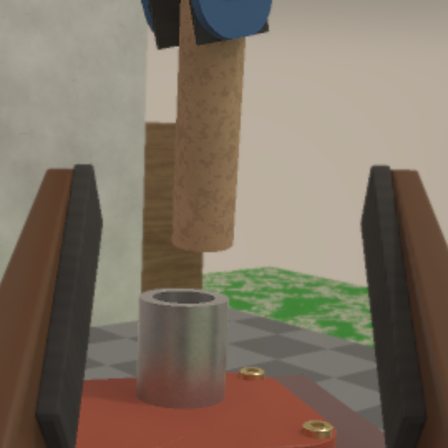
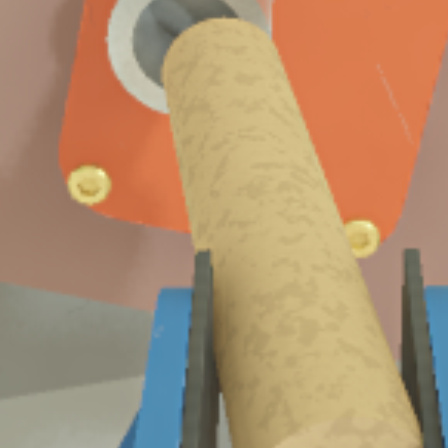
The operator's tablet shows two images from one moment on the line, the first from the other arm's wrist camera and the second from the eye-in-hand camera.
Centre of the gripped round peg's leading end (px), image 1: (202, 242)
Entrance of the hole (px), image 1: (183, 297)
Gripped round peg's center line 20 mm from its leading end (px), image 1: (206, 152)
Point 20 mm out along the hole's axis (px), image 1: (186, 208)
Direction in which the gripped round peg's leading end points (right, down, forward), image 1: [-0.05, 0.94, 0.33]
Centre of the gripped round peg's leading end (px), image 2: (221, 71)
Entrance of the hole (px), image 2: (188, 42)
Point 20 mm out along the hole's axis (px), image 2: (175, 110)
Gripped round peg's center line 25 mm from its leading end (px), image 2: (255, 191)
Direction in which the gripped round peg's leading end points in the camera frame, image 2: [-0.13, -0.34, 0.93]
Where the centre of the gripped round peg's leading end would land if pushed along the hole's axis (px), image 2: (226, 29)
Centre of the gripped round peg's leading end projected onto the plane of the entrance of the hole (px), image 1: (200, 300)
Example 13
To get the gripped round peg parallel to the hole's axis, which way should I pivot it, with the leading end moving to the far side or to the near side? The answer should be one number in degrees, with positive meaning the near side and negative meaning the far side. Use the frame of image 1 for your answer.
11
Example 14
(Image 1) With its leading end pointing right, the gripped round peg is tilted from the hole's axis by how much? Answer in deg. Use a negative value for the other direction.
-1
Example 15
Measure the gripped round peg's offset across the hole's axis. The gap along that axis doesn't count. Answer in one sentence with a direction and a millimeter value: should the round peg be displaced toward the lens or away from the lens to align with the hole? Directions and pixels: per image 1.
It should be displaced 3 mm away from the lens.
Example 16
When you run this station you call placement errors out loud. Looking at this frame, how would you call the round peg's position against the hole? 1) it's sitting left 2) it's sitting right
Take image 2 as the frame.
2
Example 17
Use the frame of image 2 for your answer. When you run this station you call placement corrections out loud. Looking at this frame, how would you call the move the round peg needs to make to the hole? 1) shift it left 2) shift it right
1
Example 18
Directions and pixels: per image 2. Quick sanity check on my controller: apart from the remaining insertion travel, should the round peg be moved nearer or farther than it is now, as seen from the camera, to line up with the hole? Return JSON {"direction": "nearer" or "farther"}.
{"direction": "farther"}
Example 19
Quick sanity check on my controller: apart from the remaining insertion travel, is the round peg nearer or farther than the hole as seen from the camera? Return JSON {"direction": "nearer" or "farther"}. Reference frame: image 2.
{"direction": "nearer"}
